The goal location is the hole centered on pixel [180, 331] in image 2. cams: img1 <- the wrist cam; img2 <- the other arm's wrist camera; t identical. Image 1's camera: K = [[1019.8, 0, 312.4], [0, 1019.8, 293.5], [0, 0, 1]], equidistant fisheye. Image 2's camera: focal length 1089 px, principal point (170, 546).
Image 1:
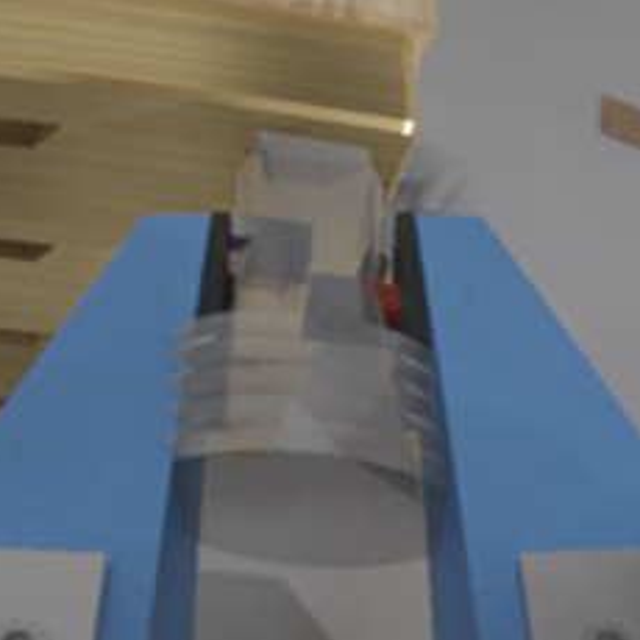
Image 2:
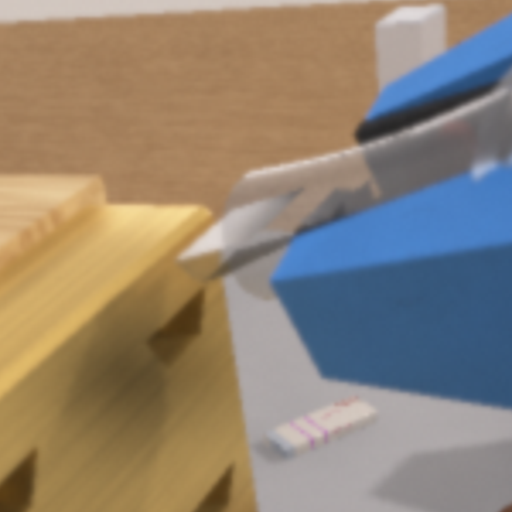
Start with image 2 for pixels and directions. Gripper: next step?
Swing the grasped piece's tail end 13 deg toward the bottom of the picture and 11 deg to the far side, pivoting on its tip. Shift the grasped piece 9.8 mm toward the bottom of the picture and 6.0 mm to the far side. Then push it straight in.
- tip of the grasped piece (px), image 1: (310, 152)
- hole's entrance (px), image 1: (299, 171)
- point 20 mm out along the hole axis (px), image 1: (298, 296)
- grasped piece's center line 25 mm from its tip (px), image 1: (308, 282)
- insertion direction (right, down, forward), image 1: [0.00, -0.84, 0.54]
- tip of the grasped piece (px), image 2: (209, 251)
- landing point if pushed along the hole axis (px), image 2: (161, 249)
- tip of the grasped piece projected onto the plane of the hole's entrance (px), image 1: (310, 113)
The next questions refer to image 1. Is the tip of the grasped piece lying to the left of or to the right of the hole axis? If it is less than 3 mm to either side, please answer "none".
none
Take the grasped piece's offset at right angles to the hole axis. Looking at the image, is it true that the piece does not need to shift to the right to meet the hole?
Yes
